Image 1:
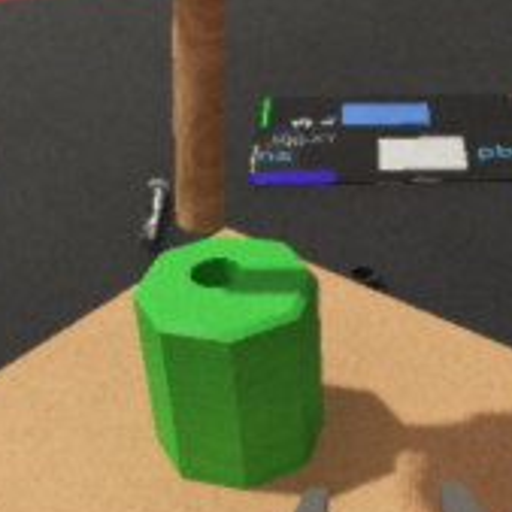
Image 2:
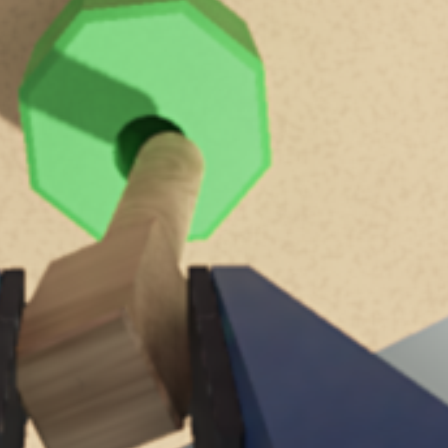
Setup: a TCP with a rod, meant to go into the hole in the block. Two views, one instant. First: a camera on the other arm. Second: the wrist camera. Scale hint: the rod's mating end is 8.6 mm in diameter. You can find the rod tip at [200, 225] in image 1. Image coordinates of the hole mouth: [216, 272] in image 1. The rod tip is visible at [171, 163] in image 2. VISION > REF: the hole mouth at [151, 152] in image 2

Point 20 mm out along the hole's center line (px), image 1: [206, 181]
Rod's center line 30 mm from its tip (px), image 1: [199, 71]
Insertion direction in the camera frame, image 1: [0.02, 0.79, 0.62]
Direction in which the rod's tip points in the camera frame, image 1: [-0.07, 0.81, 0.58]
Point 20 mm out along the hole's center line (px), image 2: [152, 190]
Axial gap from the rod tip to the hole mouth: 12 mm
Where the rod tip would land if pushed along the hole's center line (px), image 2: [169, 142]
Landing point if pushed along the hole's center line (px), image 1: [206, 279]
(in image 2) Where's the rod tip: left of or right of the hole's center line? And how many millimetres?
Right, 2 mm
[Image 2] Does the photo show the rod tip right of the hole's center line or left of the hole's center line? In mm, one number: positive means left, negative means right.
-2
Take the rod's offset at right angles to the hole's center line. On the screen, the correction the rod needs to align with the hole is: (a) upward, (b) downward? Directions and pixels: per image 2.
(b) downward
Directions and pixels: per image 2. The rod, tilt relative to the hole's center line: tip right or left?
Right
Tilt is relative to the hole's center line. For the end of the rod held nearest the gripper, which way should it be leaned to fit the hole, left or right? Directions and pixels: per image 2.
right
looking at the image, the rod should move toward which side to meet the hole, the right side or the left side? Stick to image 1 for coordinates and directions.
the right side
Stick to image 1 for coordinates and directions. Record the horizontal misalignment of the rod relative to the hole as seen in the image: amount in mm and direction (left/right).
2 mm left
